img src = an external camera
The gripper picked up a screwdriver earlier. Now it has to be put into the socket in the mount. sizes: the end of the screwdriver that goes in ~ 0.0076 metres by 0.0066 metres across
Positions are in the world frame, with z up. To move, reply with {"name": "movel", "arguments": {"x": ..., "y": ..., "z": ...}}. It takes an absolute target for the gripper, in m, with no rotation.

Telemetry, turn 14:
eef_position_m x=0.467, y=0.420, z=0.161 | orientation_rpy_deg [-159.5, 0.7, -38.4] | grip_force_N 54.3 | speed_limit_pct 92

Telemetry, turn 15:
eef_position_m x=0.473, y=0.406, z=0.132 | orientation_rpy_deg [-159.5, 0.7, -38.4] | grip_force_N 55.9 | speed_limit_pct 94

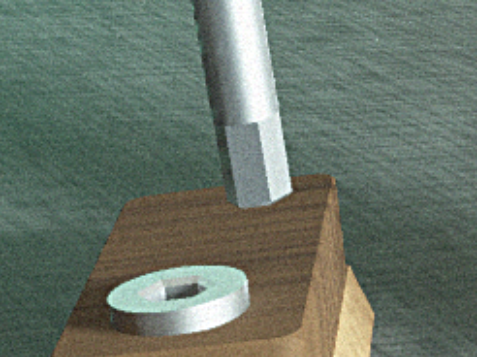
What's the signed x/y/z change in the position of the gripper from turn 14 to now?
x=0.006, y=-0.014, z=-0.029

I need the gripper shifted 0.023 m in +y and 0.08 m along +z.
{"name": "movel", "arguments": {"x": 0.473, "y": 0.429, "z": 0.212}}
